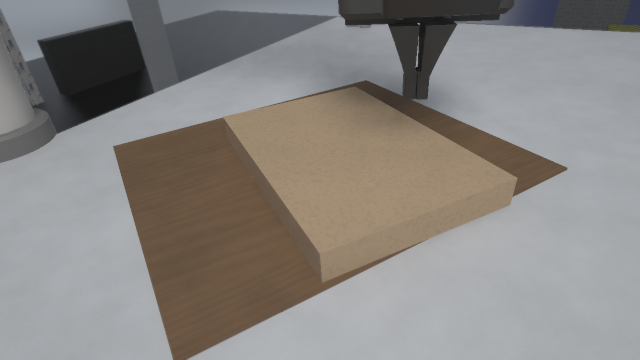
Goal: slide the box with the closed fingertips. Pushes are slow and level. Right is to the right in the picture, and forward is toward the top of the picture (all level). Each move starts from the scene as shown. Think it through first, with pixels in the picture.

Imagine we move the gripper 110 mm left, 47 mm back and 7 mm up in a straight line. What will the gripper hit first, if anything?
Path of the gripper's tip: [414, 96] to [282, 117]
Height above the table: 36 mm to 44 mm
Nothing is in the way.
Answer: Nothing

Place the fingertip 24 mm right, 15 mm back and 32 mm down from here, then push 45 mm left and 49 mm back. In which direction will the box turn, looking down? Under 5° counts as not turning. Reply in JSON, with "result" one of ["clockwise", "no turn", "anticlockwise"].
Center of mass: [343, 153]
Path: [442, 136] to [400, 168]
Looking along the push, its line passes 42 mm left of the center of mass.
Pushing on the left turns it clockwise.
Answer: {"result": "clockwise"}

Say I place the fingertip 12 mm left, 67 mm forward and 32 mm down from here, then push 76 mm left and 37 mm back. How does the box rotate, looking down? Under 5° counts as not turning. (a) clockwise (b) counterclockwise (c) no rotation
Center of mass: [343, 153]
Path: [387, 102] to [314, 120]
Looking along the push, its line passes 82 mm right of the center of mass.
Pushing on the right turns it counterclockwise.
Answer: b

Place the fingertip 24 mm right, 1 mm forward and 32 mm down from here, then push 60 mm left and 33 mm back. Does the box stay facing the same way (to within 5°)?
Center of mass: [343, 153]
Path: [437, 127] to [376, 148]
Looking along the push, its line passes 2 mm right of the center of mass.
That leaves almost no lever to turn it.
Answer: Yes.

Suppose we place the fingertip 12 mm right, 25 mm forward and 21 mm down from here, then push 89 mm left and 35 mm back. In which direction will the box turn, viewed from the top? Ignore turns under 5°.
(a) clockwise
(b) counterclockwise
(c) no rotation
Center of mass: [343, 153]
Path: [420, 107] to [327, 128]
Looking along the push, its line passes 40 mm right of the center of mass.
Pushing on the right turns it counterclockwise.
Answer: b

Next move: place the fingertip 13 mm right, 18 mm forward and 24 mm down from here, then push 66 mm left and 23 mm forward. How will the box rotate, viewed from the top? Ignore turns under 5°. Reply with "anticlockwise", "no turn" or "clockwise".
Center of mass: [343, 153]
Path: [422, 113] to [349, 107]
Looking along the push, its line passes 89 mm right of the center of mass.
Pushing on the right turns it counterclockwise.
Answer: anticlockwise

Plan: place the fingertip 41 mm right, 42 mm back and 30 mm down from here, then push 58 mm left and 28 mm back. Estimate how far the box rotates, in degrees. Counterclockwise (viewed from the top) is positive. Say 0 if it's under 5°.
Center of mass: [343, 153]
Path: [472, 148] to [406, 169]
Looking along the push, its line passes 39 mm left of the center of mass.
Pushing on the left turns it clockwise.
Answer: -16

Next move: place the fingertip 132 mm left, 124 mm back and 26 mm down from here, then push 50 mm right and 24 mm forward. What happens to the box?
Center of mass: [343, 153]
Path: [245, 216] to [322, 191]
Looking along the push, its line passes 37 mm right of the center of mass.
Pushing on the right turns it counterclockwise.
Answer: It slides, and turns counterclockwise by about 15° (seen from above).
